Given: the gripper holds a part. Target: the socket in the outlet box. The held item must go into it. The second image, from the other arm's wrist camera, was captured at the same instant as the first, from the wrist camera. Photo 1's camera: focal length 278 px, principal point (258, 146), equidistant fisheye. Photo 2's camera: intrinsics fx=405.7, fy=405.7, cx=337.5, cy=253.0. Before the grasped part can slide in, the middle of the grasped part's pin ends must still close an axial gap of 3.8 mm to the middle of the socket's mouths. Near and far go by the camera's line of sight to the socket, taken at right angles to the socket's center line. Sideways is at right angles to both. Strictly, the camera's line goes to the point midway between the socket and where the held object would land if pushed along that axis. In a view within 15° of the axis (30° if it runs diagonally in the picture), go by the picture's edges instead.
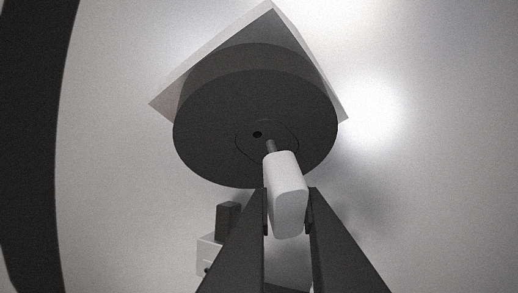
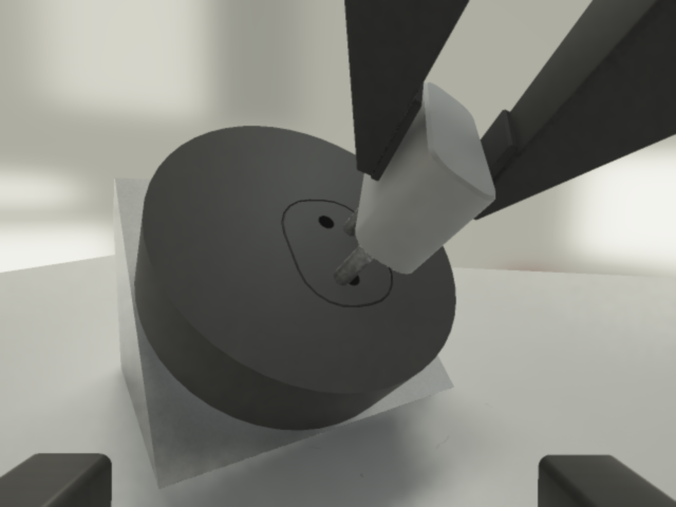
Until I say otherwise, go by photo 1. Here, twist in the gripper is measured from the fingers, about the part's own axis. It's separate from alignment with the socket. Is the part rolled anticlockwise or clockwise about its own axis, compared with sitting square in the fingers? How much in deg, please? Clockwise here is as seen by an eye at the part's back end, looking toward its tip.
Anticlockwise, 1°
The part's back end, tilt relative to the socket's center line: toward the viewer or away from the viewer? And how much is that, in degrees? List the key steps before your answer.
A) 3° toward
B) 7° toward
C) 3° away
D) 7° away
If it were straight, the part would be seen about 49° from end-on
It's seen about 46° from end-on
Its back end leans 49 - 46 = 3° toward the viewer, so its tip points away from the viewer
Answer: A
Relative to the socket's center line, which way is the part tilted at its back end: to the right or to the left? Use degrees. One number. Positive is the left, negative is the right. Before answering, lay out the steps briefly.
Tip at (270, 155)
30 mm back along its center line: (284, 198)
If it were straight, that would be at (276, 202)
The difference has a component of 8.1 px to the right
At about 2.12 px/mm, that's 8.1 / 2.12 = 3.8 mm
Its back end leans asin(3.8 / 30) = 7° that way, so its tip points to the left
Answer: -7
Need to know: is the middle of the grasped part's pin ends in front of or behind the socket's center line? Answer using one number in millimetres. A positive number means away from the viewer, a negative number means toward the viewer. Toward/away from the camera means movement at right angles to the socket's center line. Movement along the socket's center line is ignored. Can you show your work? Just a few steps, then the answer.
Photo 1: tip at (270, 155), socket at (267, 144)
Photo 2: tip at (344, 253), socket at (338, 248)
Let g be the gap along the axis, d the offset away from photo 1's camera, and s the offset to the right in photo 1
s ≈ 0.5 mm
In photo 1 it looks 6.0 mm out along the axis: 0.73 g + 0.68 d = 6.0
In photo 2 it looks -0.1 mm out along the axis: 0.73 g - 0.65 d + 0.23 s = -0.1
Solving: g = 3.9 mm, d = 4.7 mm
Answer: 4.7
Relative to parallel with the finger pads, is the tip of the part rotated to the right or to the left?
Left
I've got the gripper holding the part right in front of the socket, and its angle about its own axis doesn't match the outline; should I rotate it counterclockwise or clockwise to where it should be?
Rotate it 34° counterclockwise.
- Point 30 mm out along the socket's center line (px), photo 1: (273, 190)
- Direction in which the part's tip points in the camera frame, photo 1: [-0.19, -0.66, 0.73]
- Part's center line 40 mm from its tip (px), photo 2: (453, 134)
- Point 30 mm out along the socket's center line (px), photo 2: (394, 167)
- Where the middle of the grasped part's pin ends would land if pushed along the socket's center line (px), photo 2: (338, 262)
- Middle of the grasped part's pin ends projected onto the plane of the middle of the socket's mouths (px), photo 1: (269, 149)
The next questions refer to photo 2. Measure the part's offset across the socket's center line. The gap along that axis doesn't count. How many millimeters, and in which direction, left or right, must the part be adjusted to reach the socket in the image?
2.1 mm, left
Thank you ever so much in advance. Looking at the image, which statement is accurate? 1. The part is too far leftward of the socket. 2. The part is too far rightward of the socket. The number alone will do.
2
